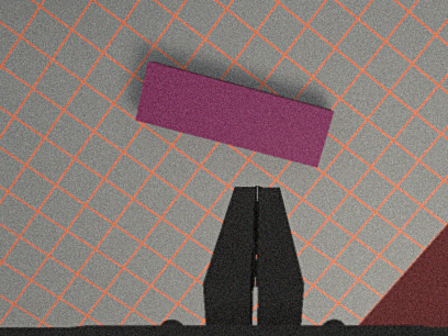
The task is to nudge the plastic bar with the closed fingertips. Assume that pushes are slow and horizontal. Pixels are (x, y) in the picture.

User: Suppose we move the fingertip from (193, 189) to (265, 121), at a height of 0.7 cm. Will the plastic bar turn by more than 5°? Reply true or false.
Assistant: true
